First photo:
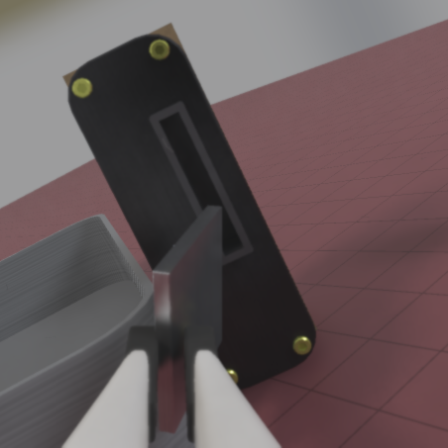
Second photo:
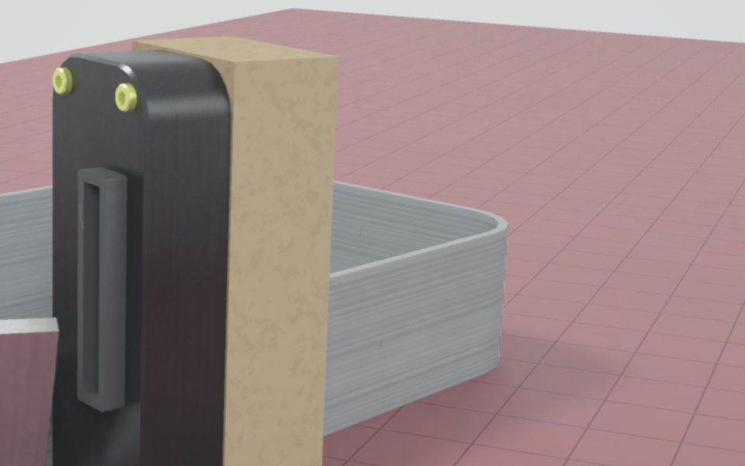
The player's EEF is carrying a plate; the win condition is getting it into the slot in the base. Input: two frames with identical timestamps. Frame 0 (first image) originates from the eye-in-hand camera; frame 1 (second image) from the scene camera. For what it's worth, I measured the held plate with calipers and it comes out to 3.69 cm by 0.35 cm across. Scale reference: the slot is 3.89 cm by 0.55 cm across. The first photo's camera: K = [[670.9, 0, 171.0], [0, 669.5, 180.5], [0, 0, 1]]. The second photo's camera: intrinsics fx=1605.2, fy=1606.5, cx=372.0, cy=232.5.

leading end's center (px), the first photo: (215, 274)
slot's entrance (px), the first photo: (202, 185)
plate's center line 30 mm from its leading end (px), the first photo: (177, 333)
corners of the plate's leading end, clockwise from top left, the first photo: (208, 205), (221, 206), (222, 339), (209, 337)
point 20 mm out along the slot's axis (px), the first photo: (205, 200)
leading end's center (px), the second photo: (50, 399)
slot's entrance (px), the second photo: (91, 291)
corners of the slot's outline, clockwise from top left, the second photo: (83, 181), (99, 187), (98, 399), (82, 391)
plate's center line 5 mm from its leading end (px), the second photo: (22, 401)
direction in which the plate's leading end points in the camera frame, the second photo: [0.94, -0.03, 0.33]
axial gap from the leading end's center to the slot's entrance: 4 mm
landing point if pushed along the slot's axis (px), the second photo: (71, 395)
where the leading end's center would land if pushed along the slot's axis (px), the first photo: (214, 269)
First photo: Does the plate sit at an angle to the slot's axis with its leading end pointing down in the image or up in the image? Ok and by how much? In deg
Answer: up, 9 deg
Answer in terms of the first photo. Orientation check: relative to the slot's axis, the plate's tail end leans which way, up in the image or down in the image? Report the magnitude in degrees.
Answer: down, 9 deg
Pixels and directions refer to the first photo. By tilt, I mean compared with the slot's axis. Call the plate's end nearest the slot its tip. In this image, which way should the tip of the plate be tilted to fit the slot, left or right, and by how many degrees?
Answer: Left, 19 degrees
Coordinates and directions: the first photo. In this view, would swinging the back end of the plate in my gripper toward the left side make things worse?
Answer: Yes
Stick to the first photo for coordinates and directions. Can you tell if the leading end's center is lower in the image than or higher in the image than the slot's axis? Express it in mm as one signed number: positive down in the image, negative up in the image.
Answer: 22
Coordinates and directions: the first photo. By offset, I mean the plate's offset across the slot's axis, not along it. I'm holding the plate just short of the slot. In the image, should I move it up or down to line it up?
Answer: up
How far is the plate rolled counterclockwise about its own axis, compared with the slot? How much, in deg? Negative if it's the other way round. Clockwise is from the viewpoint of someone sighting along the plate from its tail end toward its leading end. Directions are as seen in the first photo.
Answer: -26
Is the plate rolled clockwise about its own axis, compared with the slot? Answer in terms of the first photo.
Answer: yes
